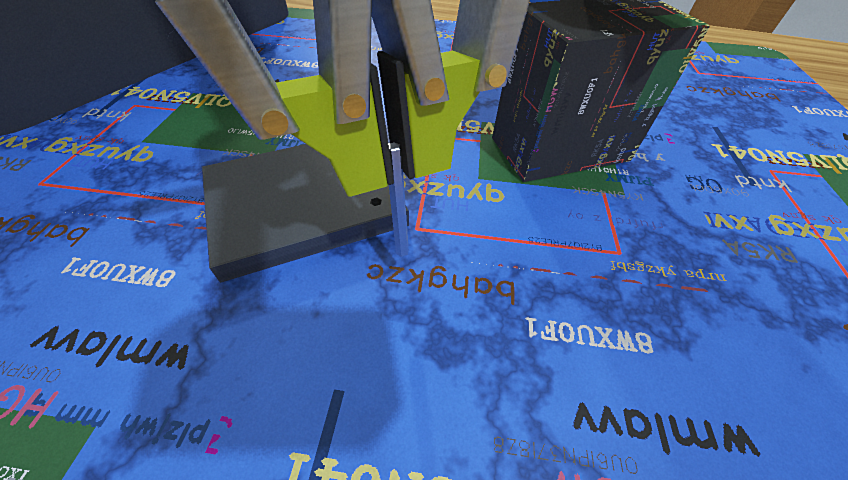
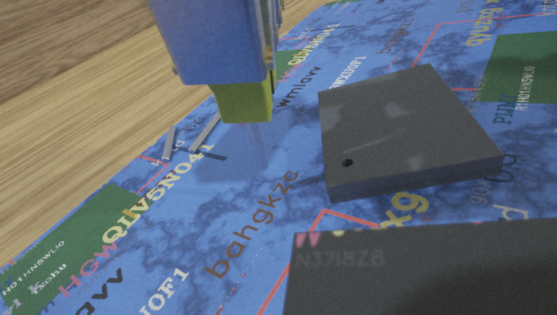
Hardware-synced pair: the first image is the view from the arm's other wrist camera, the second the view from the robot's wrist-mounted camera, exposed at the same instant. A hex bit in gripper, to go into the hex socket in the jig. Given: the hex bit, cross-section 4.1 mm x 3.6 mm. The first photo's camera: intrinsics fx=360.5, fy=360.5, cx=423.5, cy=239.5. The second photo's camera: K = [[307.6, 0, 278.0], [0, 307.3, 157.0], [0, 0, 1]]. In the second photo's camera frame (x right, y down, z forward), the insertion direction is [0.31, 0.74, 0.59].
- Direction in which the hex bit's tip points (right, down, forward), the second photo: [0.16, 0.76, 0.63]
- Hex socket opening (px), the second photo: [347, 162]
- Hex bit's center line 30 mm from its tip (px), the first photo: [394, 166]
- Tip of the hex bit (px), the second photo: [263, 167]
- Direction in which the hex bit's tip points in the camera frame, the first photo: [0.02, 0.74, 0.68]
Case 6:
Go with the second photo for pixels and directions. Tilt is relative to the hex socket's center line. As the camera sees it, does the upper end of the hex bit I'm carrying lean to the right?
Yes
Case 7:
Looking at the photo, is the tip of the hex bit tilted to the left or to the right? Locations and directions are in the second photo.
To the left.
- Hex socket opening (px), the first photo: [375, 201]
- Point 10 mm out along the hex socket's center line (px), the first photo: [373, 180]
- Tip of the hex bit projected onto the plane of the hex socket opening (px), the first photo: [402, 262]
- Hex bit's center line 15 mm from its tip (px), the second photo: [254, 133]
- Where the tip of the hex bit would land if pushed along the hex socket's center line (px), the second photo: [268, 177]
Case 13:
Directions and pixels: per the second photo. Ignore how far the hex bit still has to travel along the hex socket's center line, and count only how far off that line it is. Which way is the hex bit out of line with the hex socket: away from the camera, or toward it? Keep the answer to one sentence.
It is out of line away from the camera.
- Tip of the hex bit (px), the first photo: [402, 252]
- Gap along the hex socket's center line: 5.1 mm
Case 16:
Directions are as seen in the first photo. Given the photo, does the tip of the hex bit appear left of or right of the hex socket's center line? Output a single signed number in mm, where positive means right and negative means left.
7.5
